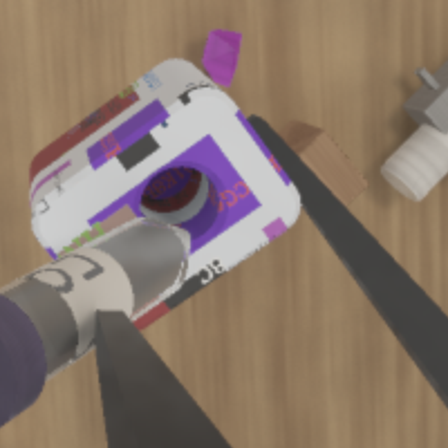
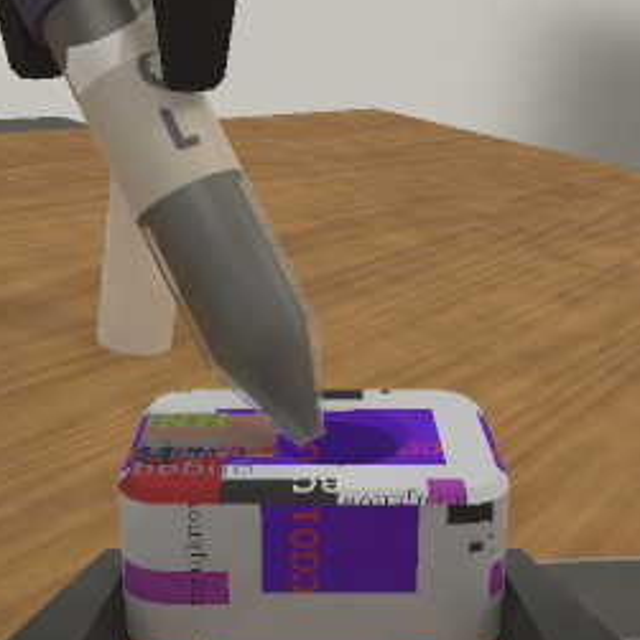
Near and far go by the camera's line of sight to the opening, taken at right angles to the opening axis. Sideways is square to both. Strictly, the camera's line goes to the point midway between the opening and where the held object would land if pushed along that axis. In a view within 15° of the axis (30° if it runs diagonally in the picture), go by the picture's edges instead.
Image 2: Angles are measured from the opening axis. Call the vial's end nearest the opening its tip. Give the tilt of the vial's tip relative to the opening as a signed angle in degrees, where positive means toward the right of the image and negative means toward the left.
+27°
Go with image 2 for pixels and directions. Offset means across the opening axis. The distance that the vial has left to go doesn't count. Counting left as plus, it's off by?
3.8 mm
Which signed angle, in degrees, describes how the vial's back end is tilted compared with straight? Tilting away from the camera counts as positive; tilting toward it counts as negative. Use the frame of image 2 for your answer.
+23°
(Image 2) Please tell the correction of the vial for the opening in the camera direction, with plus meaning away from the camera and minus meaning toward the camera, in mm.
+5.4 mm
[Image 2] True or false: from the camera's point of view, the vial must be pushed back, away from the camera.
True
